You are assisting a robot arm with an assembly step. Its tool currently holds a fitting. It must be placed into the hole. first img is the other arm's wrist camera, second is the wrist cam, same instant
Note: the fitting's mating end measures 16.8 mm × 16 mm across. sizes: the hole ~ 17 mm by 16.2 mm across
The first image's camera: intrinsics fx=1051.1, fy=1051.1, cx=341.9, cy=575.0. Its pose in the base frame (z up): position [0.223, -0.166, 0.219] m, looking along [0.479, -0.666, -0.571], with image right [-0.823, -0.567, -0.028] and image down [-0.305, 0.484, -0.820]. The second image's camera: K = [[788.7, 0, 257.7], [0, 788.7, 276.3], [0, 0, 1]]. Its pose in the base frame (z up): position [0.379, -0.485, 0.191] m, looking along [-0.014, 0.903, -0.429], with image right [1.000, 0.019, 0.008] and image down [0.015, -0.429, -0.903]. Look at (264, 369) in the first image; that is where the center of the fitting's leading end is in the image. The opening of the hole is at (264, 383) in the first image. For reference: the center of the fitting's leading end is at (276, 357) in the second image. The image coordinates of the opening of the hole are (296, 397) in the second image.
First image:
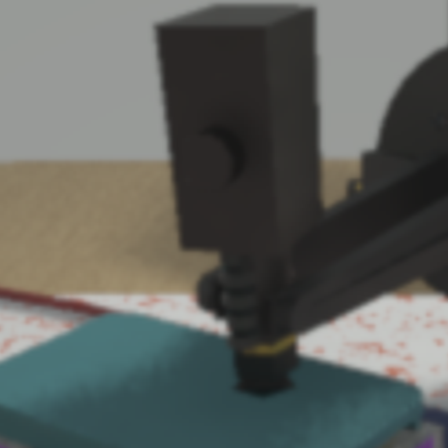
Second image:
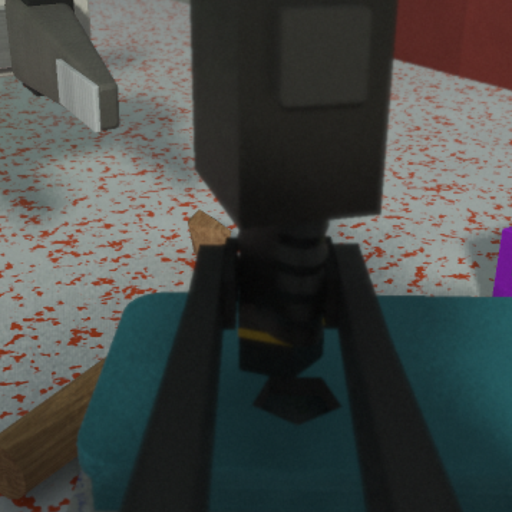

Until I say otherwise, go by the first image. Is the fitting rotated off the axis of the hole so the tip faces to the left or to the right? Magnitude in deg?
0°
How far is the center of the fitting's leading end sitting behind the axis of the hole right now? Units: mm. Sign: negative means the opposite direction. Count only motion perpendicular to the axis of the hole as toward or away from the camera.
-5.5
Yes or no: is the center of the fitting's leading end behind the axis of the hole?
No
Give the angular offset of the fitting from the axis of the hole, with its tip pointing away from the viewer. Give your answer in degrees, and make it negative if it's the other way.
0
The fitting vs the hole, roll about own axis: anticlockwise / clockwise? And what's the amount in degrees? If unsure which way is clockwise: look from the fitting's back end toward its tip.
Anticlockwise, 18°
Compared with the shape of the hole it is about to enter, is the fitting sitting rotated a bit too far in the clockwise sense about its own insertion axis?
No
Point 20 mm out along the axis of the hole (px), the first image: (258, 308)
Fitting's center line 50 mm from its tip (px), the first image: (249, 160)
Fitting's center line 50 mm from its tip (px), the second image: (282, 97)
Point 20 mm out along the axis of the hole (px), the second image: (299, 304)
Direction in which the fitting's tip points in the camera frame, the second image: [-0.01, 0.90, 0.43]
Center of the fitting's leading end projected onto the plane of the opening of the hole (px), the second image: (276, 385)
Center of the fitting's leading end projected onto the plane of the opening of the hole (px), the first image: (266, 392)
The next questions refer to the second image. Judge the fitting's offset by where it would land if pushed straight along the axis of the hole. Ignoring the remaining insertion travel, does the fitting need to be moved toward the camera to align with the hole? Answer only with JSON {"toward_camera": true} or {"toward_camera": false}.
{"toward_camera": true}
